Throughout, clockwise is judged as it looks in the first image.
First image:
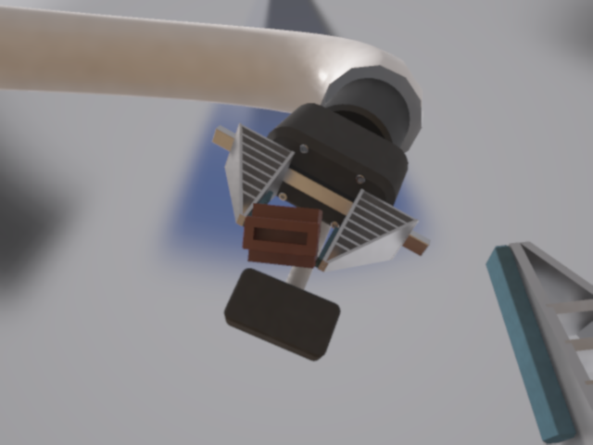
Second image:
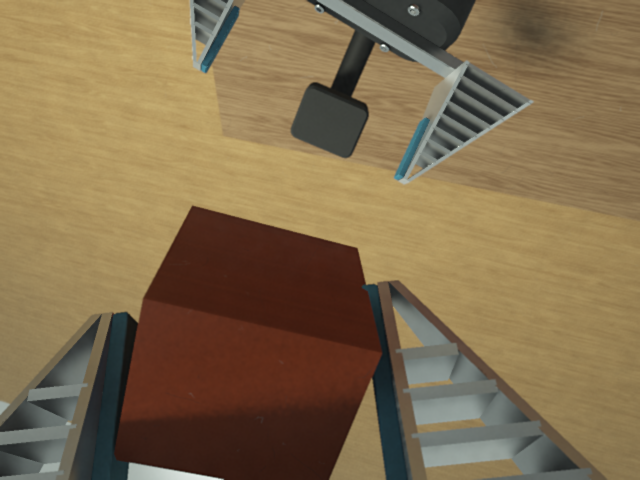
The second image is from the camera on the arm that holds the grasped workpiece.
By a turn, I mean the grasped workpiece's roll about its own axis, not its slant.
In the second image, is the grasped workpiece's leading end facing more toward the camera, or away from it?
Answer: away

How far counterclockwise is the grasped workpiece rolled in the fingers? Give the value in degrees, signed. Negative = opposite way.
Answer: 23
